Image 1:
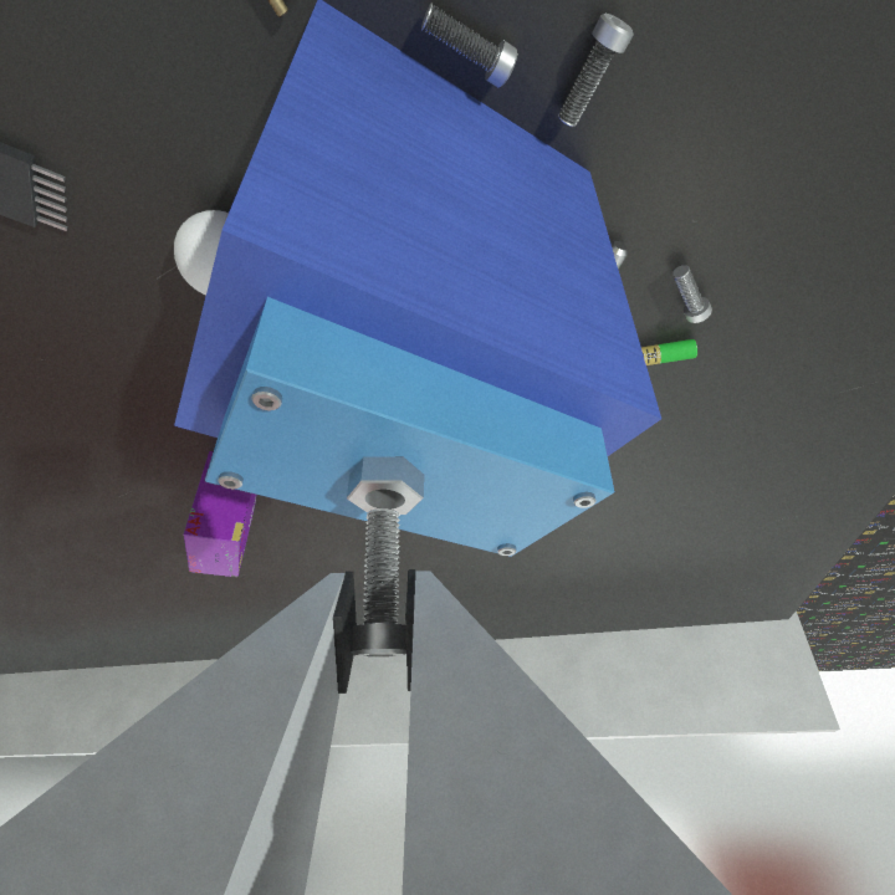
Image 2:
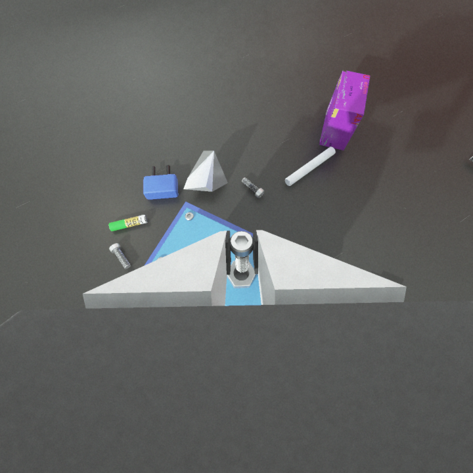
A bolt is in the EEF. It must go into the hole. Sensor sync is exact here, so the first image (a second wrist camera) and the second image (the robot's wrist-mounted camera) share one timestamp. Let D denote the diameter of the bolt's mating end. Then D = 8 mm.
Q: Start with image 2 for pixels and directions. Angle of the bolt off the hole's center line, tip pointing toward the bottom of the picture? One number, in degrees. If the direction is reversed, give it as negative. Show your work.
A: Tip at (242, 266)
30 mm back along its center line: (241, 242)
If it were straight, that would be at (244, 251)
The difference has a component of 9.1 px toward the top of the picture
At about 1.87 px/mm, that's 9.1 / 1.87 = 4.9 mm
Its rear end leans asin(4.9 / 30) = 9° that way, so its tip points toward the bottom of the picture
=> 9
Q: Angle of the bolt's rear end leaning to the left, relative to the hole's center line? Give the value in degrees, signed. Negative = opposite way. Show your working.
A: Tip at (242, 266)
30 mm back along its center line: (241, 242)
If it were straight, that would be at (244, 251)
The difference has a component of 2.2 px to the left
At about 1.97 px/mm, that's 2.2 / 1.97 = 1.1 mm
Its rear end leans asin(1.1 / 30) = 2° that way, so its tip points to the right
=> 2
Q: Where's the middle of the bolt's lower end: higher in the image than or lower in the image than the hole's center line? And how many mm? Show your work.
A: Tip at (242, 266), hole at (241, 272)
Gap along the axis ≈ 1.9 mm
Pushed straight in, it lands at (242, 267)
Its miss has a component of 5.4 px toward the top of the picture
Scale that way ≈ 1.61 px/mm
Offset = 5.4 / 1.61 = 3.4 mm
=> 3.4 mm higher
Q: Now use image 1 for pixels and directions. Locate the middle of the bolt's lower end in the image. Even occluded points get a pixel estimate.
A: (383, 513)
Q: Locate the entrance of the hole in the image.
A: (385, 499)
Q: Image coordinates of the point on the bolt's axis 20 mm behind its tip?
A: (381, 598)
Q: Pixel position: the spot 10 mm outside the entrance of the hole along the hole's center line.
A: (381, 538)
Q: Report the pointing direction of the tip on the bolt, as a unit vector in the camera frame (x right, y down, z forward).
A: [-0.03, -0.90, 0.43]
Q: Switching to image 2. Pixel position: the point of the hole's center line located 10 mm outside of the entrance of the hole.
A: (241, 268)
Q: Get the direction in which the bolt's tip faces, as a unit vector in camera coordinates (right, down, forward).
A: [0.03, 0.50, 0.86]
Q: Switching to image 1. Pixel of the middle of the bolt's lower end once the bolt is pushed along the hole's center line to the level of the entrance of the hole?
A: (383, 506)
